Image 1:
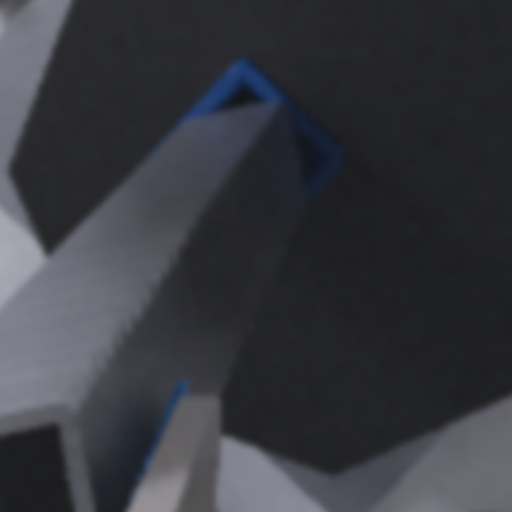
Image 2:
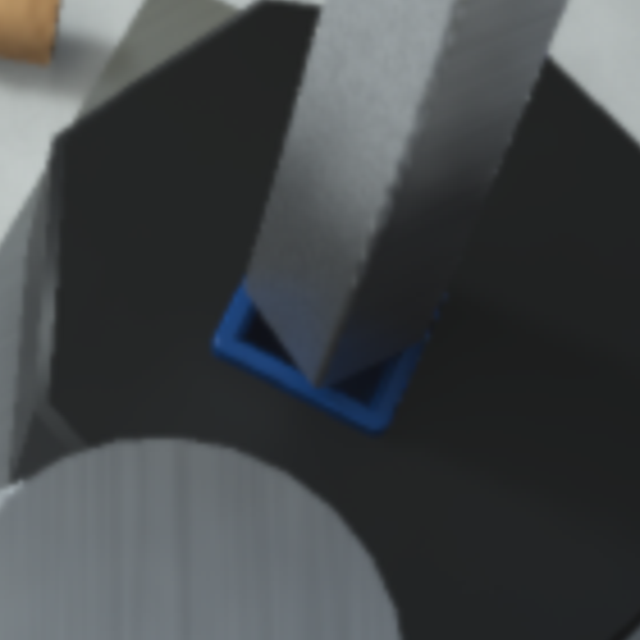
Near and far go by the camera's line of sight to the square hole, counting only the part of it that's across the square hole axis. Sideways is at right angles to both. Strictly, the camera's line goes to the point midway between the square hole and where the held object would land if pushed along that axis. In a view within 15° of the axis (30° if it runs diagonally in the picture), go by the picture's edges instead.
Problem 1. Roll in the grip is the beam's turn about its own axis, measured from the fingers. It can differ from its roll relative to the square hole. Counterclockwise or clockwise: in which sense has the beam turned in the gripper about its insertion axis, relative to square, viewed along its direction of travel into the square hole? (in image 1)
Counterclockwise

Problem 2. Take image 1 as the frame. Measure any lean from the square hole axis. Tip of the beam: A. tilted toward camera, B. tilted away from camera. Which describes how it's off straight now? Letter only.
B

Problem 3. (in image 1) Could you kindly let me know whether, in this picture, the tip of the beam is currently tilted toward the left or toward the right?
The tip is tilted toward the right.

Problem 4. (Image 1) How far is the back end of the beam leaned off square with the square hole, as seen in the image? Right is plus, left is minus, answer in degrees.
-3.4°

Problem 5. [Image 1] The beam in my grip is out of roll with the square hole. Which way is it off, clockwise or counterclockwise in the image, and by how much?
Clockwise, by 34.4°.
